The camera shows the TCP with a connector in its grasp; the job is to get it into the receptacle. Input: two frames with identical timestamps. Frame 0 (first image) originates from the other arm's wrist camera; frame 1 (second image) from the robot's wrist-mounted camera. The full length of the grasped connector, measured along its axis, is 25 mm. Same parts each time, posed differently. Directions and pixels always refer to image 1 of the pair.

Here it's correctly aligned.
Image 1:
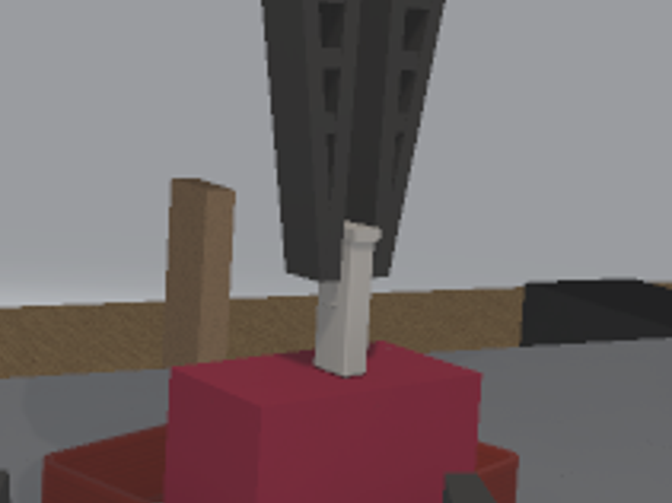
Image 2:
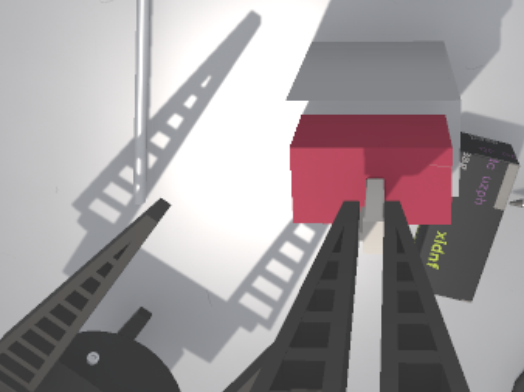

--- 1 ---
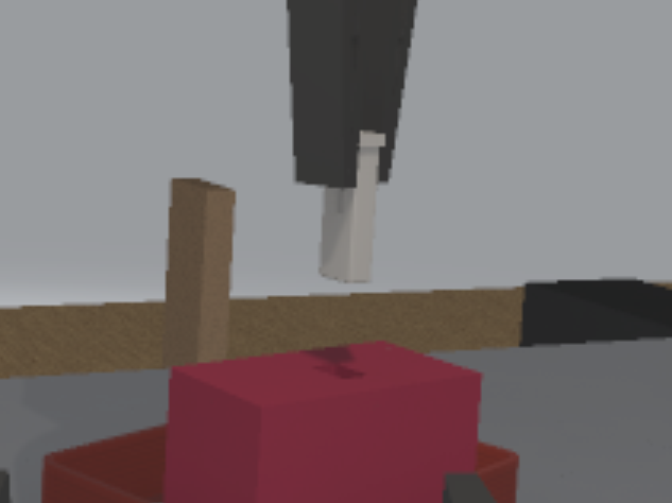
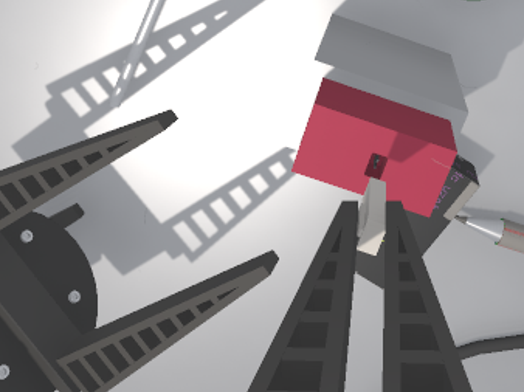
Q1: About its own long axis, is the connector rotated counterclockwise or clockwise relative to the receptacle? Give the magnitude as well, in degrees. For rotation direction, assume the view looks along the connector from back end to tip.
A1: 0°

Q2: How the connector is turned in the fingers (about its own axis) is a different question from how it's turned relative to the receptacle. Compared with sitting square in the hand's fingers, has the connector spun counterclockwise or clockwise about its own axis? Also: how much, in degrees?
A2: clockwise, 20°

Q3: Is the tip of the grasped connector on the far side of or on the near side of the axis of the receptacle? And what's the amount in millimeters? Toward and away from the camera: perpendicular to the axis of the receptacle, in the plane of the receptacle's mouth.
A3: near side, 0.1 mm

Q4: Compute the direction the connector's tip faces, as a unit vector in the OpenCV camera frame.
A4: [-0.05, 0.99, 0.10]

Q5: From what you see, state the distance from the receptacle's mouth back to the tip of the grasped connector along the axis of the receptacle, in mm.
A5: 15.8 mm

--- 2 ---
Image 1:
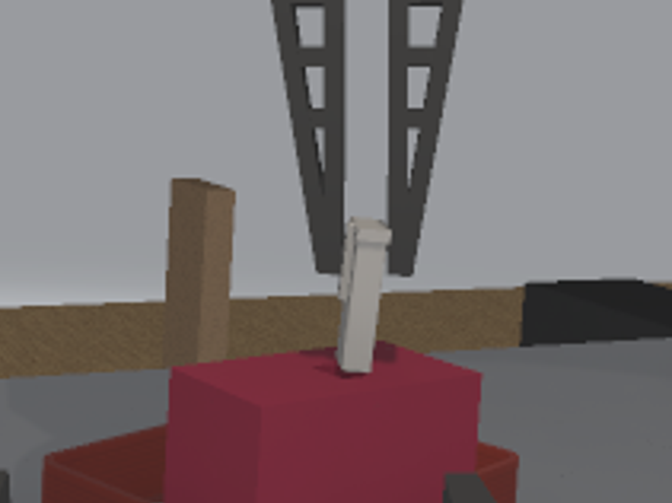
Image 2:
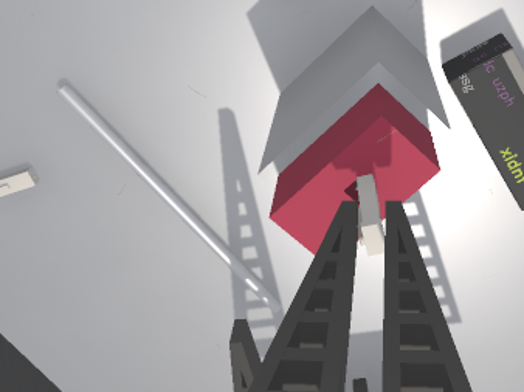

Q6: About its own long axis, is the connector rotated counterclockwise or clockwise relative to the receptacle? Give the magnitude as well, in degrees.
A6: clockwise, 34°

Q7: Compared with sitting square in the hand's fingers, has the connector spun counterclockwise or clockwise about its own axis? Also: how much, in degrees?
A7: counterclockwise, 9°

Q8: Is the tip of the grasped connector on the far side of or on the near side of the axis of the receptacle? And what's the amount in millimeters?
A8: far side, 2.8 mm

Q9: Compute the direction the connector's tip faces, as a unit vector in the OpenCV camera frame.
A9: [-0.10, 0.98, 0.15]

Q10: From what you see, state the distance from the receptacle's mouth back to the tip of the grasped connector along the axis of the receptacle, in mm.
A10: 0.5 mm
